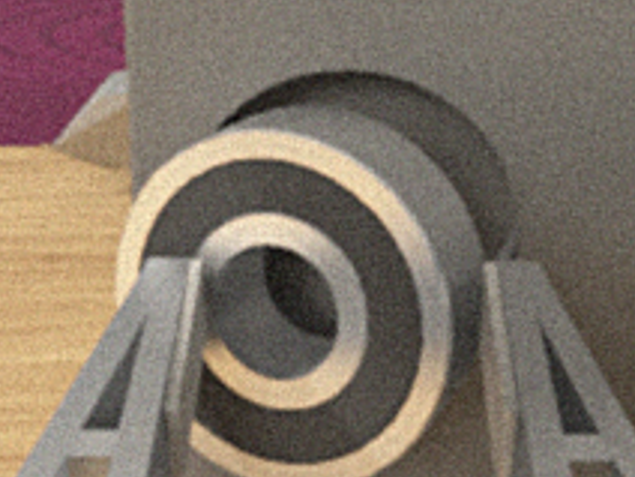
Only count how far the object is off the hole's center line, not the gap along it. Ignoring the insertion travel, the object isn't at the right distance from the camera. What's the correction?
Bring it closer to the camera.

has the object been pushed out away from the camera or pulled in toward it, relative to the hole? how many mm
pushed out away from the camera, 2.0 mm

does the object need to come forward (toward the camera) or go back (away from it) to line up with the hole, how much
forward, 2.0 mm

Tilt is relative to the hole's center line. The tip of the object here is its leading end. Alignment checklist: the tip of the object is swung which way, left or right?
right

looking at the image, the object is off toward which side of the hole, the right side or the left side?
the left side

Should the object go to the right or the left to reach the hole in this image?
The right

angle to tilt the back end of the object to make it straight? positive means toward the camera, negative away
-5.0°
